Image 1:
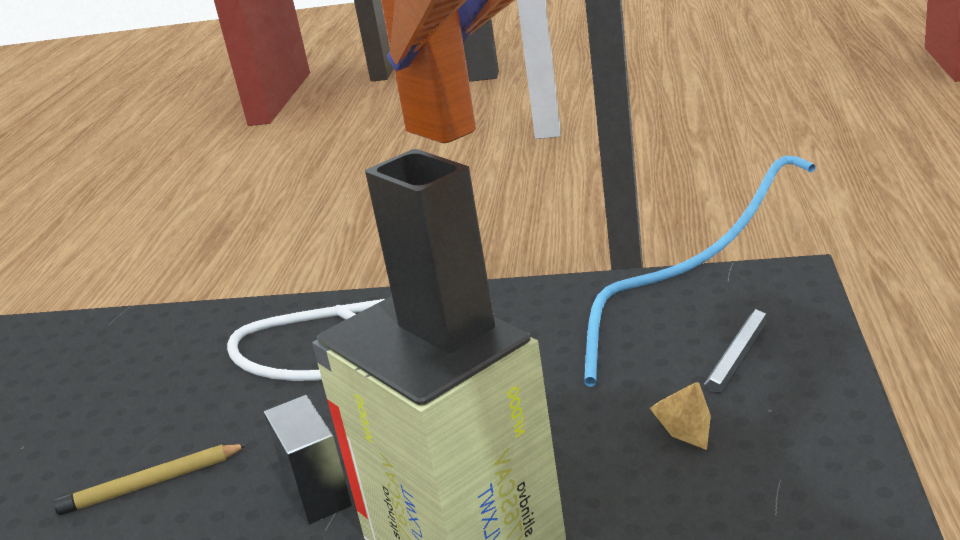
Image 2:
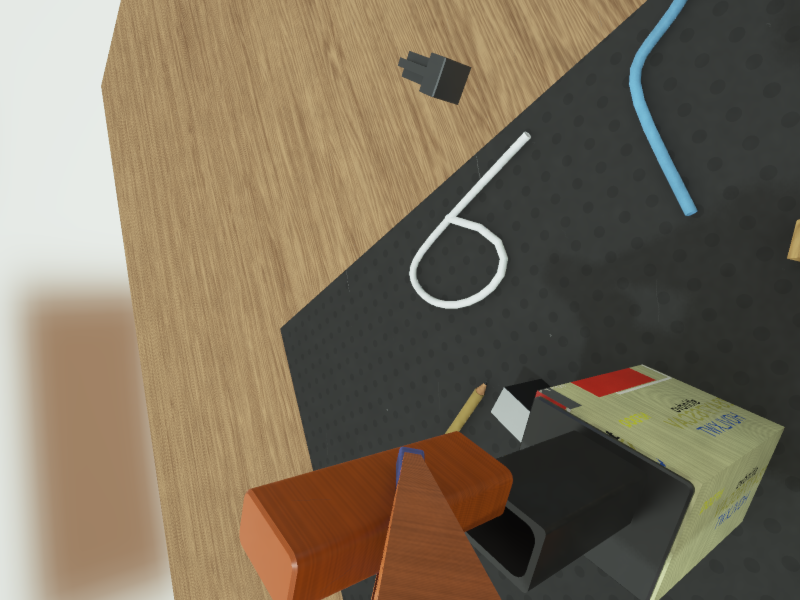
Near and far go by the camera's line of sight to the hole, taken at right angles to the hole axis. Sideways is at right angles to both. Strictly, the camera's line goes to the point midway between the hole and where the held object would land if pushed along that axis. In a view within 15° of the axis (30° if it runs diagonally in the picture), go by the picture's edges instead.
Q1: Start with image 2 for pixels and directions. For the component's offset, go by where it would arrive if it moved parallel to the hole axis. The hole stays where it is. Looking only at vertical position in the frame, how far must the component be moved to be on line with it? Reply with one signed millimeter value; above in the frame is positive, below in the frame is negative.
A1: -18.4 mm
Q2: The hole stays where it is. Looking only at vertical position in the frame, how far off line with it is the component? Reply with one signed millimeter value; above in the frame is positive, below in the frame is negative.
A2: +18.4 mm
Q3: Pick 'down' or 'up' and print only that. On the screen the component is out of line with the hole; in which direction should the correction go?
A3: down
